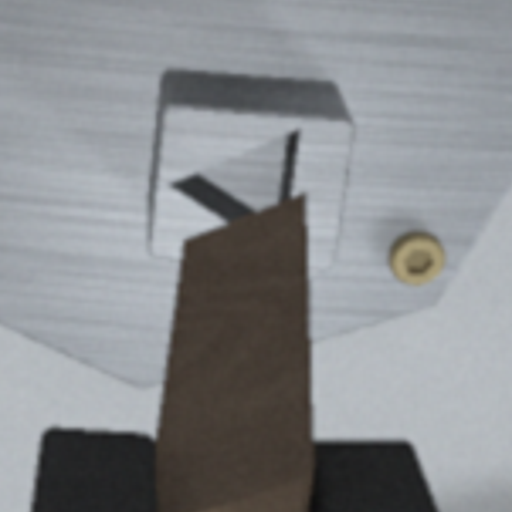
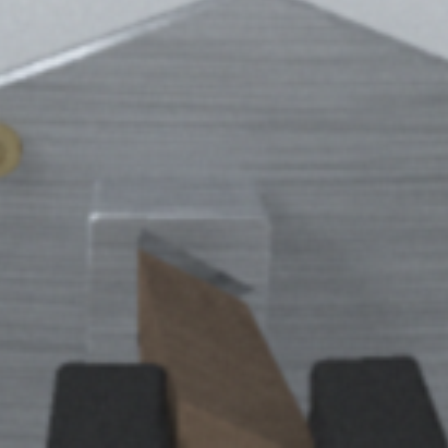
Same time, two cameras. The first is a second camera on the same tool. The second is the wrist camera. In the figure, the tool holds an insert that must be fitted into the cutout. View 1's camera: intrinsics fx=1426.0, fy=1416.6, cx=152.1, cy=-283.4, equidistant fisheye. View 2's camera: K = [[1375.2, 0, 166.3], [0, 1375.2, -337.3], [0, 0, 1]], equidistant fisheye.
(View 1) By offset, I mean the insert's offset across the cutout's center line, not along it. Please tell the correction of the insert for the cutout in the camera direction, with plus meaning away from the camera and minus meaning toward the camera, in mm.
-2 mm
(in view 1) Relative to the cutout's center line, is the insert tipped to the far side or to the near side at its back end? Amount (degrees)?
4° to the far side
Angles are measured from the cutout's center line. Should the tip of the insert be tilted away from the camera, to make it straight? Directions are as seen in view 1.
Yes
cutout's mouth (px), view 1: (250, 191)
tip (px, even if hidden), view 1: (260, 244)
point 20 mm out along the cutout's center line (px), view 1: (265, 268)
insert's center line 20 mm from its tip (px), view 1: (257, 351)
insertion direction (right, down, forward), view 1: [0.00, -0.05, 1.00]
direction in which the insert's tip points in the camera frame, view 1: [0.08, -0.14, 0.99]
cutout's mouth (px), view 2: (177, 288)
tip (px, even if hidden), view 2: (173, 303)
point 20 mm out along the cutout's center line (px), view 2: (181, 363)
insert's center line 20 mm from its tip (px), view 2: (194, 367)
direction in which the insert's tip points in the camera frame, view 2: [-0.09, 0.15, 0.98]
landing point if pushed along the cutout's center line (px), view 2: (172, 271)
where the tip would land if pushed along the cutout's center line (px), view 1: (254, 209)
